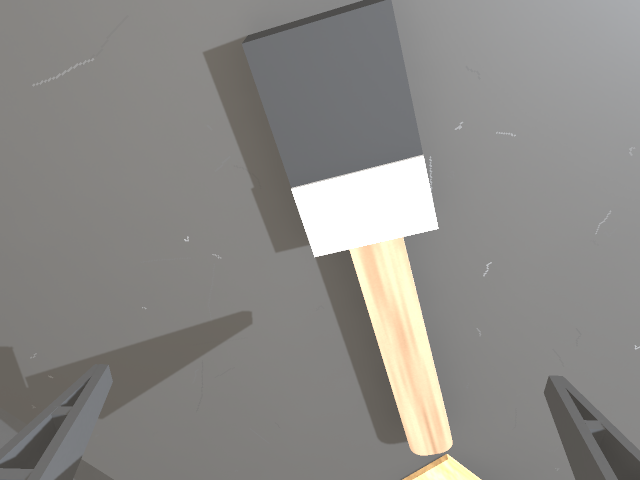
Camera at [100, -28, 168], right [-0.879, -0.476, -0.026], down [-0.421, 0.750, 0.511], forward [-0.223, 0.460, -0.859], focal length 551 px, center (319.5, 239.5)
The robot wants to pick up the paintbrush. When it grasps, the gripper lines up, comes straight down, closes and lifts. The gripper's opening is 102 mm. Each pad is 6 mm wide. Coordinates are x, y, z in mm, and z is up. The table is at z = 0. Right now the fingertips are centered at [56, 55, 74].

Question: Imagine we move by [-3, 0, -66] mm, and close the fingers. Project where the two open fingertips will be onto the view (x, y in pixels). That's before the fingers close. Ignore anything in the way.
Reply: [188, 237] and [489, 243]

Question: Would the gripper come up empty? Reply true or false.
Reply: false

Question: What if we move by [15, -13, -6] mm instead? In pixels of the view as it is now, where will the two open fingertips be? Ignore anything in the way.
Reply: [73, 291] and [522, 301]

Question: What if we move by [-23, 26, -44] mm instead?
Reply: [198, 353] and [505, 361]

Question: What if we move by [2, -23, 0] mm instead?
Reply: [135, 302] and [611, 313]

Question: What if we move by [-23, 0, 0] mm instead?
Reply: [200, 409] and [622, 420]
